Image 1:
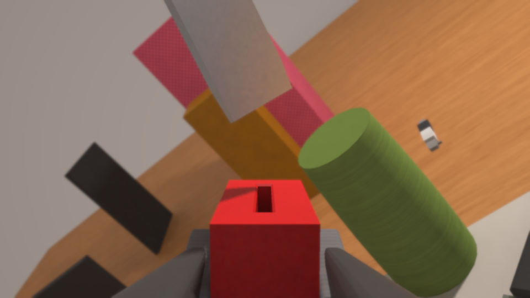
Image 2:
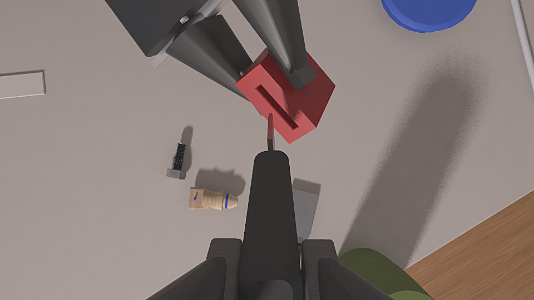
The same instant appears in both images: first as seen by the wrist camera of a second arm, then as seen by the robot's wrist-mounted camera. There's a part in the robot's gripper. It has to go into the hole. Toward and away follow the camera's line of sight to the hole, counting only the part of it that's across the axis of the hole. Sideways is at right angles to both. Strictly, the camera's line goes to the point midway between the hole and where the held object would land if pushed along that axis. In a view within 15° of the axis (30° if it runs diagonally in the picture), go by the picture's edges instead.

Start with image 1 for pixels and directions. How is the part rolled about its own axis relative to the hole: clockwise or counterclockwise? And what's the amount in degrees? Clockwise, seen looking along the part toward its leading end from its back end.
Clockwise, 36°
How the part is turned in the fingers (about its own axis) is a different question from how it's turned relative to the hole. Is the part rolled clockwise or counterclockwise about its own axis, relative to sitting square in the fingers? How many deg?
Counterclockwise, 5°
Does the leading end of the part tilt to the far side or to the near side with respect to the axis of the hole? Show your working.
If it were straight, the part would be seen about 90° from end-on
It's seen about 88° from end-on
Its back end leans 90 - 88 = 2° to the near side, so its leading end points to the far side
Answer: Far side
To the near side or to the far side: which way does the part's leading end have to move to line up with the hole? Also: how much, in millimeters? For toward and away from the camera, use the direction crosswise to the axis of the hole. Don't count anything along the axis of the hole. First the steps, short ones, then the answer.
Image 1: leading end at (264, 103), hole at (264, 196)
Image 2: leading end at (272, 139), hole at (277, 107)
Let g be the gap along the axis, d the offset away from image 1's camera, and s the offset to the right in image 1
s ≈ 0.0 mm
In image 1 it looks 21.8 mm out along the axis: 0.98 g + 0.22 d = 21.8
In image 2 it looks 6.4 mm across the axis (right is positive): 0.95 d - 0.32 s = 6.4
Solving: g = 20.7 mm, d = 6.7 mm
Answer: Near side, 6.7 mm
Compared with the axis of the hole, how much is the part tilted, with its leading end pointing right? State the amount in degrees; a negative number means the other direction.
+27
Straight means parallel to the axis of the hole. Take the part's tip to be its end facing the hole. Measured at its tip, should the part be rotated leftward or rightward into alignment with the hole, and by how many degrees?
Leftward, 27°
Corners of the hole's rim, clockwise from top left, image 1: (257, 184), (270, 184), (272, 211), (255, 211)
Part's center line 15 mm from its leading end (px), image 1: (235, 46)
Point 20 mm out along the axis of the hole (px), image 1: (264, 108)
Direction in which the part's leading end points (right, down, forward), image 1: [0.45, 0.88, 0.13]
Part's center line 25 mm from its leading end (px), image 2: (272, 155)
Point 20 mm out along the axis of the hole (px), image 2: (264, 128)
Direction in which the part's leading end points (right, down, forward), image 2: [0.01, -0.29, 0.96]
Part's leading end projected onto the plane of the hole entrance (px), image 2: (285, 117)
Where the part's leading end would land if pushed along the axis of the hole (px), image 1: (264, 190)
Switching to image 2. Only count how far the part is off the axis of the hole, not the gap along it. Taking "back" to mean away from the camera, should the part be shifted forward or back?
forward
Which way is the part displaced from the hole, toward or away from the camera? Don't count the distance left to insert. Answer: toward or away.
away
